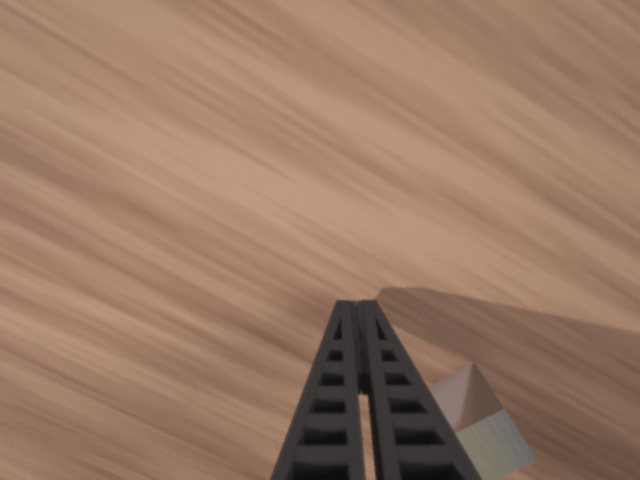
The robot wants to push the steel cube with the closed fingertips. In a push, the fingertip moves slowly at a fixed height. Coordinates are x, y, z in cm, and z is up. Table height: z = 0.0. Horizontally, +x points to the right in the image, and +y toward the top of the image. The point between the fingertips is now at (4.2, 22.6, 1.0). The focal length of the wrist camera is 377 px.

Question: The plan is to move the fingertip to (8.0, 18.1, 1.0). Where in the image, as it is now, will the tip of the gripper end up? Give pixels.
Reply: (457, 424)

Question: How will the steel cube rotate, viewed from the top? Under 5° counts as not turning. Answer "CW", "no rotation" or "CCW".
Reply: CCW

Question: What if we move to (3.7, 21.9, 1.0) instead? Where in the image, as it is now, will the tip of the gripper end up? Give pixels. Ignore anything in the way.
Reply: (341, 330)

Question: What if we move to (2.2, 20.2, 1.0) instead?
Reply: (296, 373)

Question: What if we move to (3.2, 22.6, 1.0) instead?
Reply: (325, 310)

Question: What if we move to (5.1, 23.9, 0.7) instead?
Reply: (383, 272)
